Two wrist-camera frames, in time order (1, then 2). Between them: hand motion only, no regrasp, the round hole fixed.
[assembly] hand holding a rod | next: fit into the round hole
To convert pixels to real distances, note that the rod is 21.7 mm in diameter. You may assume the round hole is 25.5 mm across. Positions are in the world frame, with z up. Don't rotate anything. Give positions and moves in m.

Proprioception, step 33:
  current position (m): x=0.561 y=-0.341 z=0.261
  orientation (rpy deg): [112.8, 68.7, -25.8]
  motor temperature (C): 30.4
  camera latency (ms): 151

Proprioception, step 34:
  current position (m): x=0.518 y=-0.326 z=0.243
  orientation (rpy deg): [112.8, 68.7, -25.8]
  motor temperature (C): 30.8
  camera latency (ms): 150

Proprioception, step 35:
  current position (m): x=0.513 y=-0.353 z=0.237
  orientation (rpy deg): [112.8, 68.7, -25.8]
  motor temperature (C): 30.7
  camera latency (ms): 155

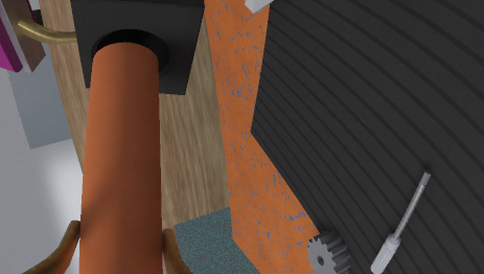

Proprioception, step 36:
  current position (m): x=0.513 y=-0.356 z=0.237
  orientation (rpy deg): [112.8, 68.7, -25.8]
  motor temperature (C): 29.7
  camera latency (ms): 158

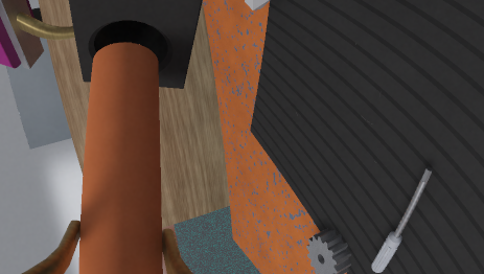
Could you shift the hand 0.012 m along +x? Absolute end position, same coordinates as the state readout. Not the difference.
x=0.525 y=-0.356 z=0.237
